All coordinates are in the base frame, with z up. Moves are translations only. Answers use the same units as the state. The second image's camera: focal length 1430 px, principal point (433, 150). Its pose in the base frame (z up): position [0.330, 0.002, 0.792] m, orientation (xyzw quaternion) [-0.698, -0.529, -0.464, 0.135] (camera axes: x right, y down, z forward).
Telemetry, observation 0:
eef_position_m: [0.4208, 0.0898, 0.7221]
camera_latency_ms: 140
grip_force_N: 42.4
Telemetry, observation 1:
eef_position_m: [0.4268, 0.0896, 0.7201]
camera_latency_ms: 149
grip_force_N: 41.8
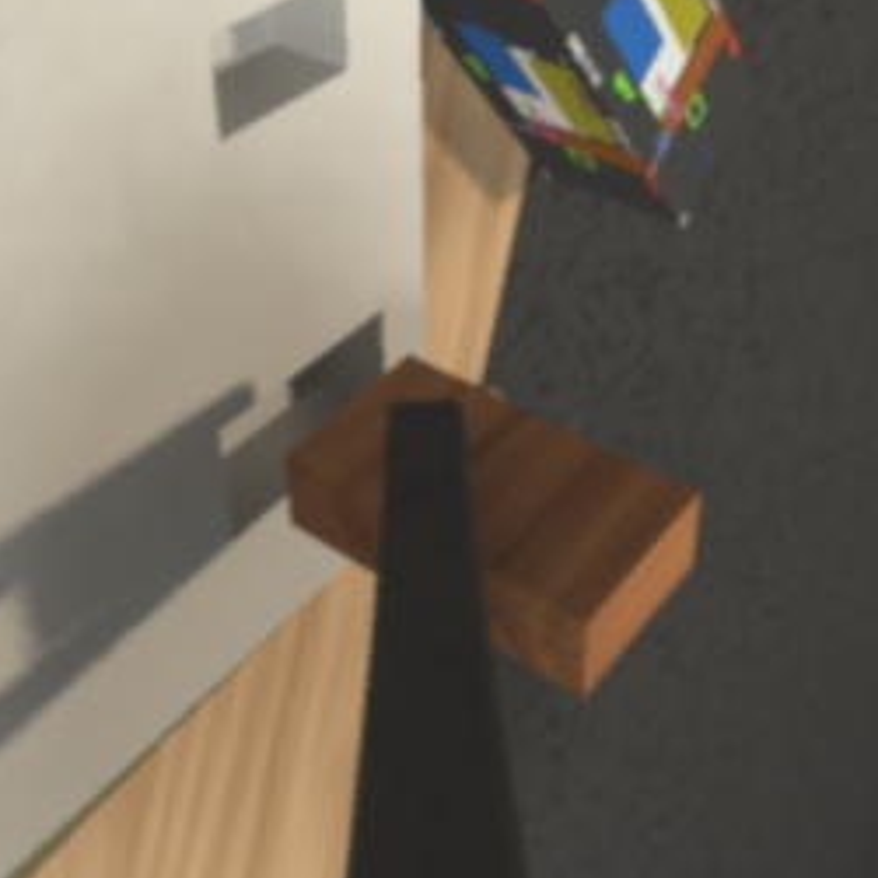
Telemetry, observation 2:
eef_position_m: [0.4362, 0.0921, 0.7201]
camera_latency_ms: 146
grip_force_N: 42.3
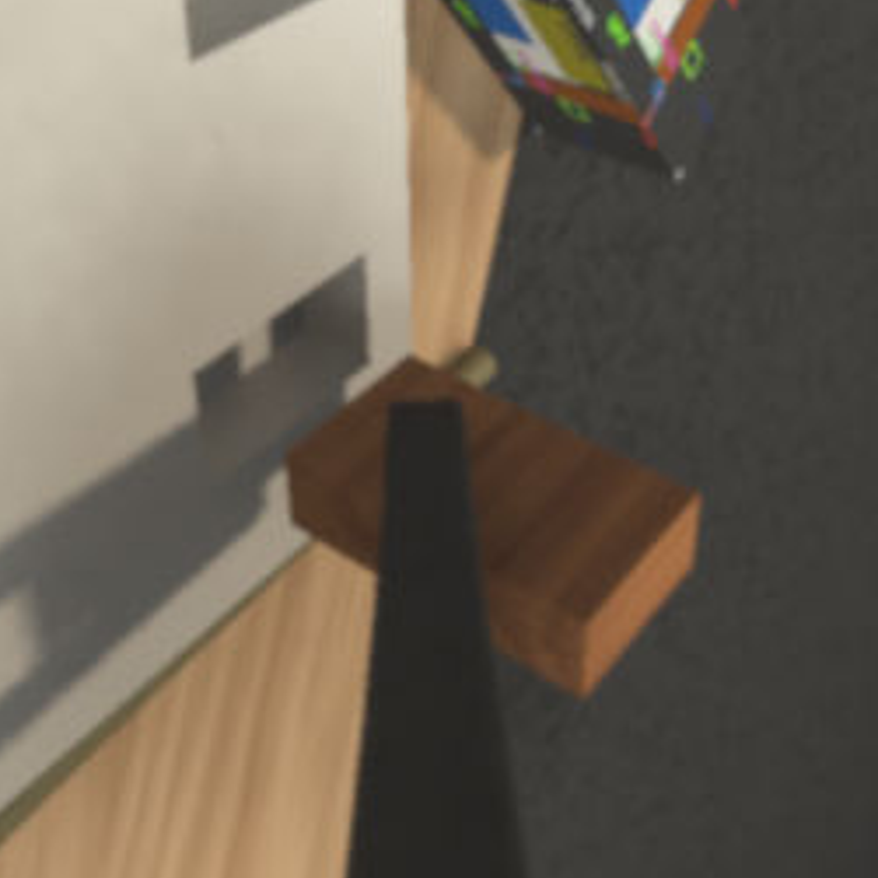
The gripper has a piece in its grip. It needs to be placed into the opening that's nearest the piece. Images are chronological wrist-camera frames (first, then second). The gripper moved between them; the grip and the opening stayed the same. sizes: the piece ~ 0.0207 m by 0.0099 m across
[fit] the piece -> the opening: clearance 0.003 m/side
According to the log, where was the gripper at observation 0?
[0.4208, 0.0898, 0.7221]

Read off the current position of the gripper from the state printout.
[0.4362, 0.0921, 0.7201]
